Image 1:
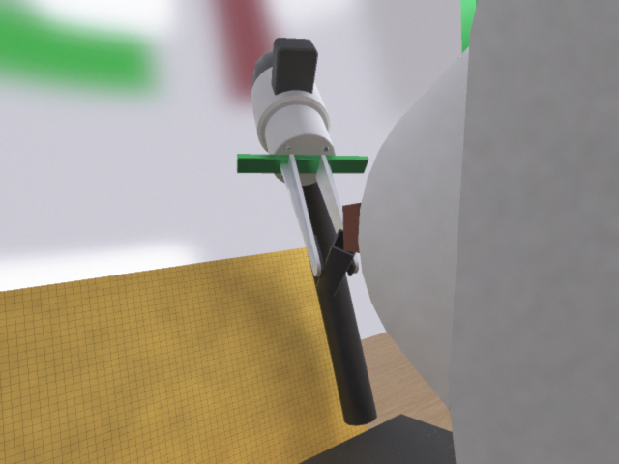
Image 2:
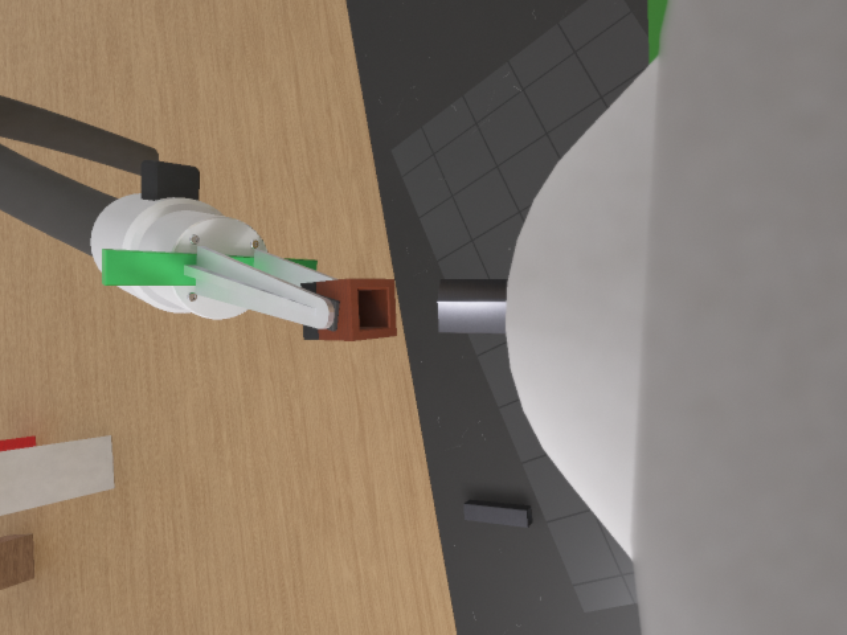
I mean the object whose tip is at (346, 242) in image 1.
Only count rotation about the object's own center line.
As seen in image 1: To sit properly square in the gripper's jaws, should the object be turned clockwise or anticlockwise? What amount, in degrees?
33° anticlockwise

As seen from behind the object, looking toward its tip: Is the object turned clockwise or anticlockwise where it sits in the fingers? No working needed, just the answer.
Anticlockwise
